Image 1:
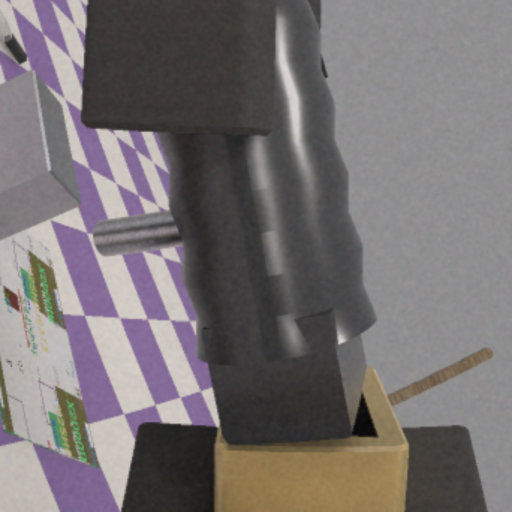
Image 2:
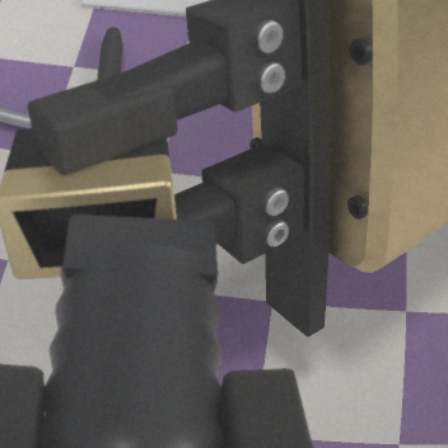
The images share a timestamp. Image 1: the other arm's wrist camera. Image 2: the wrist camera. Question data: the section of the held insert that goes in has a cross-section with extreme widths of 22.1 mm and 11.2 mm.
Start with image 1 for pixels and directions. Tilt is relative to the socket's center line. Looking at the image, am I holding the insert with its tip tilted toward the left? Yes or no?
No
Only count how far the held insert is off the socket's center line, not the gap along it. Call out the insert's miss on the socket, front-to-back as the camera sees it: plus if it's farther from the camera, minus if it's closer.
-8.2 mm
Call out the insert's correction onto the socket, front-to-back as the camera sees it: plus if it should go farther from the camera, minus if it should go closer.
+8.2 mm
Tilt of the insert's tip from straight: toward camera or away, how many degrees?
Toward, 3°
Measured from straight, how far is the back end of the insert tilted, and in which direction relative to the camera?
3°, away from the camera
